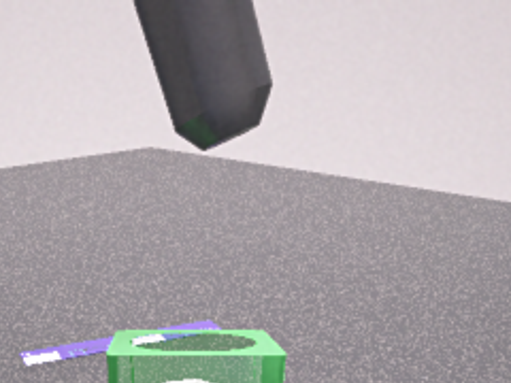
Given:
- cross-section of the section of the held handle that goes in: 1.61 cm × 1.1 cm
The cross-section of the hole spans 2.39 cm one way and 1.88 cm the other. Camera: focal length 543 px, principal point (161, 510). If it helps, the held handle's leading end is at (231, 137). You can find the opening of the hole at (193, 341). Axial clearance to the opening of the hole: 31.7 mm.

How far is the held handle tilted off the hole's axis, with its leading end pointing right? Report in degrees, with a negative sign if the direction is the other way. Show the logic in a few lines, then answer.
Leading end at (231, 137)
10 mm back along its center line: (210, 63)
If it were straight, that would be at (234, 57)
The difference has a component of 24.6 px left
At about 6.66 px/mm, that's 24.6 / 6.66 = 3.7 mm
Its rear end leans asin(3.7 / 10) = 22° that way, so its leading end points right
Final answer: 22
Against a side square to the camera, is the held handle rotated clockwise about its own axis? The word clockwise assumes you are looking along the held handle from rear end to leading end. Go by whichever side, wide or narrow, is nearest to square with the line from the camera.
no
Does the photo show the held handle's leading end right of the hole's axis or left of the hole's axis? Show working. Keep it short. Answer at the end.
Leading end at (231, 137), hole at (193, 341)
Gap along the axis ≈ 31.7 mm
Pushed straight in, it lands at (221, 343)
Its miss has a component of 28.0 px right
Scale that way ≈ 5.35 px/mm
Offset = 28.0 / 5.35 = 5.2 mm
Final answer: right
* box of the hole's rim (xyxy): [130, 333, 256, 351]
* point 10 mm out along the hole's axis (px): (194, 284)
